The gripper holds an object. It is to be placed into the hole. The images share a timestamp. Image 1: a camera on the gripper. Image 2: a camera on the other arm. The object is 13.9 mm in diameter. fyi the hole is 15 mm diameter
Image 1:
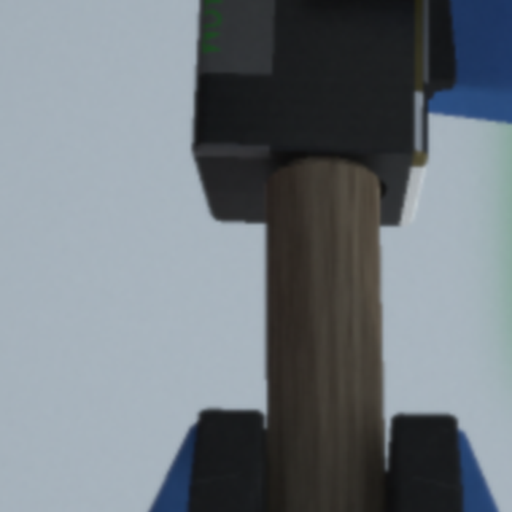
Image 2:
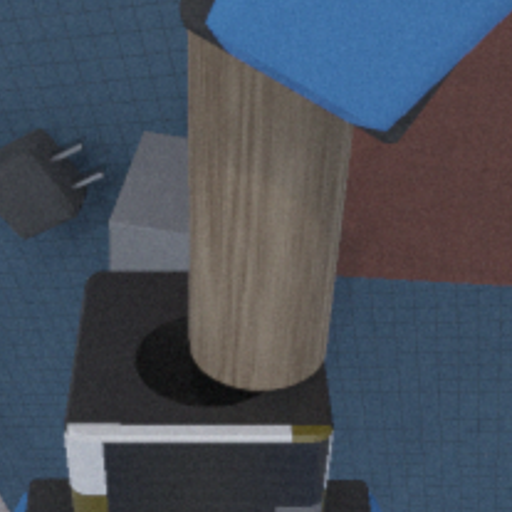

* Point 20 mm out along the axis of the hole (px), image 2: (210, 181)
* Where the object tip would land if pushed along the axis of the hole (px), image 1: (322, 173)
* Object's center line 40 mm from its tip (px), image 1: (326, 503)
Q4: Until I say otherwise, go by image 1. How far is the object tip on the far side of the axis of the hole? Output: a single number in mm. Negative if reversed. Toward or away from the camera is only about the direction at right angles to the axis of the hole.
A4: -5.0
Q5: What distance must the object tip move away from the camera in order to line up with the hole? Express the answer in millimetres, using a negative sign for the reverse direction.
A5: 5.0
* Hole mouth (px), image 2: (208, 358)
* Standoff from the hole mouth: 0.4 mm
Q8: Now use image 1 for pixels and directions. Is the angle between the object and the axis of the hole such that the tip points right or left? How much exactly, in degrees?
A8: Left, 2 deg
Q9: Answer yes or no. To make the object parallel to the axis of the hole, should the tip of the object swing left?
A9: No
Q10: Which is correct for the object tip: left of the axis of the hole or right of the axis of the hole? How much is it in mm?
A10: Left, 0.7 mm
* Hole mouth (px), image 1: (327, 189)
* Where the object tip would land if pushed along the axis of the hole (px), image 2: (257, 354)
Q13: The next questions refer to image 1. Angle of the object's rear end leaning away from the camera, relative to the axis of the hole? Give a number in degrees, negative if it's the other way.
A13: 0
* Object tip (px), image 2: (257, 351)
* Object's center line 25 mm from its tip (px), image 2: (270, 125)
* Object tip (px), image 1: (322, 176)
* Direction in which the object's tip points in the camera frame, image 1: [-0.02, -0.98, 0.20]
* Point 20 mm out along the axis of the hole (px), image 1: (324, 341)
